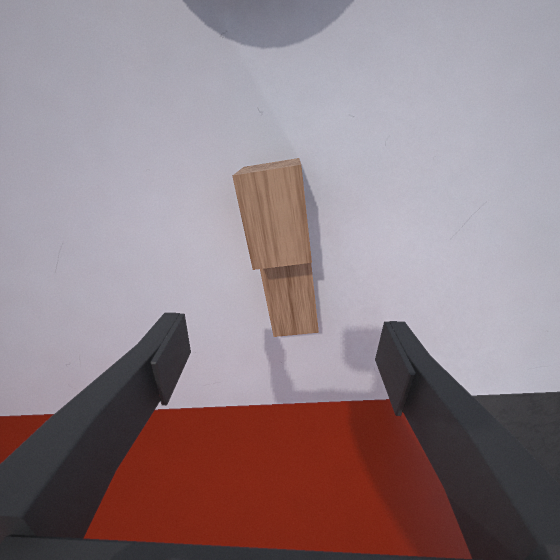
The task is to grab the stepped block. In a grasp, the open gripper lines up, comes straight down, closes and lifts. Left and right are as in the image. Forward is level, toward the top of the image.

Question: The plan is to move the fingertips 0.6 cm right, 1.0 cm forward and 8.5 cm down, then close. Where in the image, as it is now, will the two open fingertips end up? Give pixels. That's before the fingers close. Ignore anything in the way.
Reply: (234, 243) and (355, 247)

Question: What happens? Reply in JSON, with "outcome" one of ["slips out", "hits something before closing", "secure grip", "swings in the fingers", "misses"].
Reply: {"outcome": "secure grip"}

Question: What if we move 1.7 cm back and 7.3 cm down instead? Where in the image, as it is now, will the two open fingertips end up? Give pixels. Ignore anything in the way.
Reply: (225, 286) and (345, 290)

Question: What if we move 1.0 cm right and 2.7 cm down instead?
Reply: (224, 301) and (384, 307)

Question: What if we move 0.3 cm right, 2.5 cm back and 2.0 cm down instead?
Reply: (211, 345) and (365, 351)

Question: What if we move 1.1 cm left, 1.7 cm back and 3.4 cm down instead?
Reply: (193, 319) and (337, 324)

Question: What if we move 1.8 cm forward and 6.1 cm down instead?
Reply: (216, 244) and (355, 249)

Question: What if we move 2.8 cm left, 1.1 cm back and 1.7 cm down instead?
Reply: (148, 328) and (310, 335)

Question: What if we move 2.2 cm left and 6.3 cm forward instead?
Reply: (95, 182) and (343, 190)

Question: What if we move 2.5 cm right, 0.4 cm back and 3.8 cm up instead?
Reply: (227, 420) and (489, 431)
